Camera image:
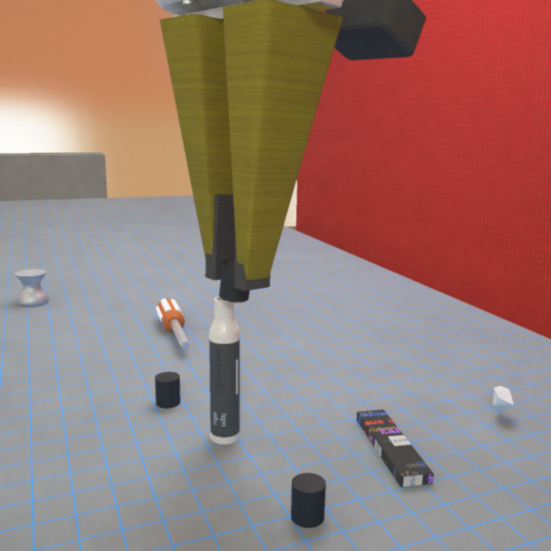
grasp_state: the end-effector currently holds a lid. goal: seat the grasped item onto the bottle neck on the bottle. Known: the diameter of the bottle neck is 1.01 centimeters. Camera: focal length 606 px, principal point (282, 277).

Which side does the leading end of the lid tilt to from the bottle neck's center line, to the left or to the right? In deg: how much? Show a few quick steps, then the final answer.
Leading end at (233, 297)
10 mm back along its center line: (236, 278)
If it were straight, that would be at (233, 277)
The difference has a component of 2.4 px to the right
At about 2.03 px/mm, that's 2.4 / 2.03 = 1.2 mm
Its upper end leans asin(1.2 / 10) = 7° that way, so its leading end points to the left
Final answer: left, 7 degrees
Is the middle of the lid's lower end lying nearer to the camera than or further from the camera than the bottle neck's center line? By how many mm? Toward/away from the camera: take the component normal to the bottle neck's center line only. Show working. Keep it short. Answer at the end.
Leading end at (233, 297), bottle neck at (224, 298)
Gap along the axis ≈ 4.4 mm
Pushed straight on, it lands at (233, 305)
Its miss has a component of 7.0 px nearer to the camera
Scale that way ≈ 0.58 px/mm
Offset = 7.0 / 0.58 = 12.1 mm
Final answer: nearer, 12.1 mm
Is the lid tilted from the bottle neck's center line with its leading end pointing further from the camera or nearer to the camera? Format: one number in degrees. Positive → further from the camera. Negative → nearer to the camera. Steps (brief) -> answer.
If it were straight, the lid would be seen about 73° from end-on
It's seen about 69° from end-on
Its upper end leans 73 - 69 = 4° nearer to the camera, so its leading end points further from the camera
Final answer: 4
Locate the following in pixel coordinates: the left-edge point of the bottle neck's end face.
(214, 298)
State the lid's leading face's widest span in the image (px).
30 px
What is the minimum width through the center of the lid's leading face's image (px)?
11 px
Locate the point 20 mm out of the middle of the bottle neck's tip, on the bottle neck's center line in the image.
(224, 261)
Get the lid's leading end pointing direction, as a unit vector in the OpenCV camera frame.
[-0.14, 0.94, 0.32]
